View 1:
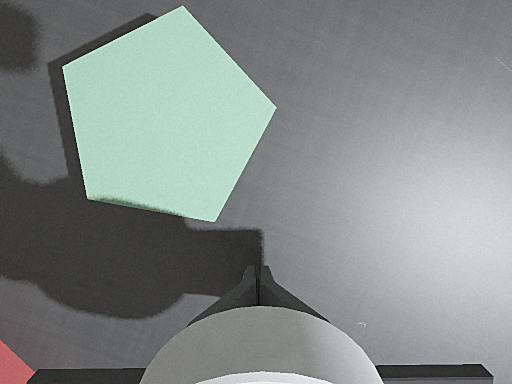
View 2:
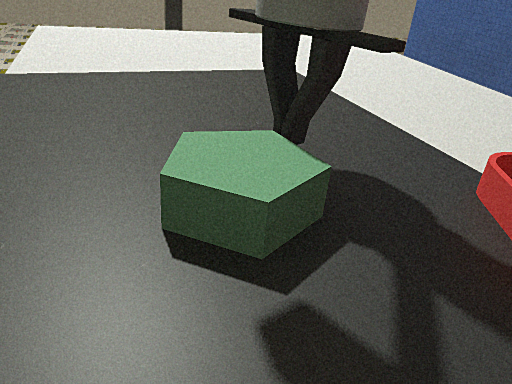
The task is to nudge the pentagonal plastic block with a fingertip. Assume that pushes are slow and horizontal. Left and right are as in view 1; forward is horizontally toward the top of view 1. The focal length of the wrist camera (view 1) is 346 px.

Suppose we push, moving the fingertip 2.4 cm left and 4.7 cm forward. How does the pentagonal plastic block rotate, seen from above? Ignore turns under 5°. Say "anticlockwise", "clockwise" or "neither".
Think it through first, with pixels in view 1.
The push goes from (257, 287) to (207, 191).
In view 1, it goes mostly up.
The center of mass is at (173, 125). Projected to the push's height, it's at (177, 126).
The push's line passes through the center of mass.
Pushing up, through the center of mass, slides it with almost no turn.
Answer: neither

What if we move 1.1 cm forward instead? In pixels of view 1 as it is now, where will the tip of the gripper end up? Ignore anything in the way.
(257, 265)

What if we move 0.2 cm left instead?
(253, 287)
